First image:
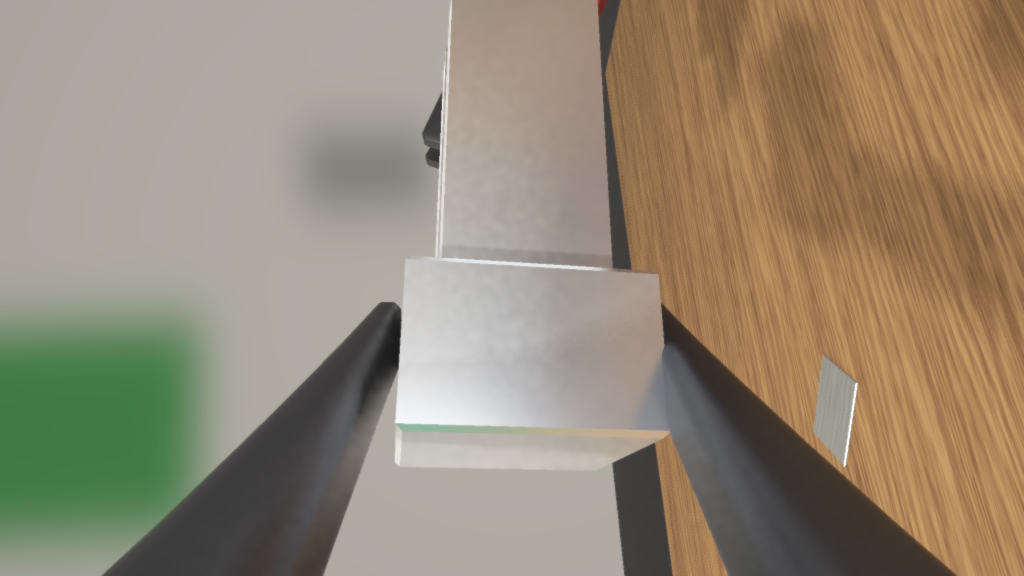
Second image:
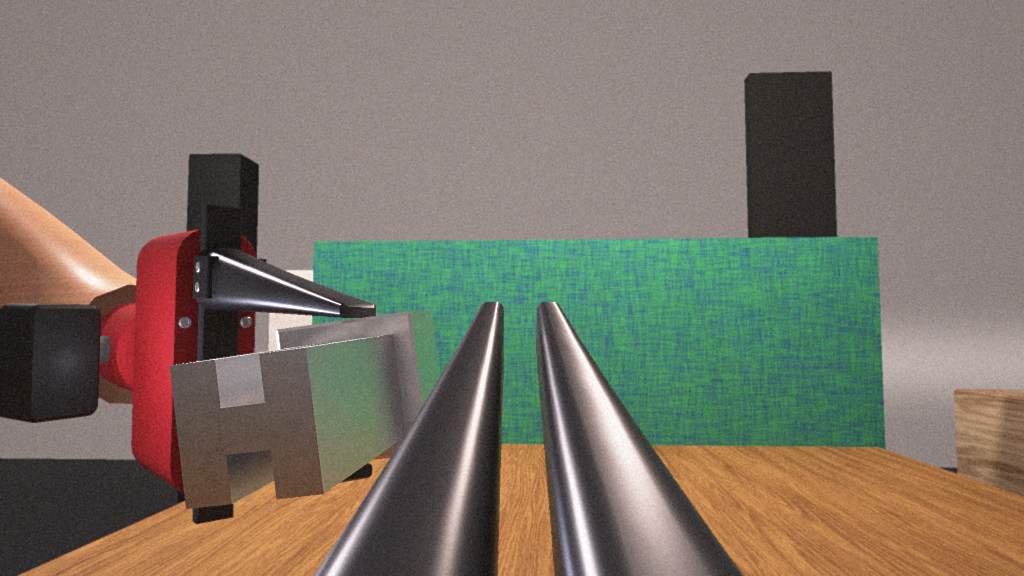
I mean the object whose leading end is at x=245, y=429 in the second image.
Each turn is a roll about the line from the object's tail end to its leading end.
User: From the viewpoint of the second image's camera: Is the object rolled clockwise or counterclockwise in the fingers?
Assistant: counterclockwise
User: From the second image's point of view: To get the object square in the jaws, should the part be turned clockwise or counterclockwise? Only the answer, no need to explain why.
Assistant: clockwise
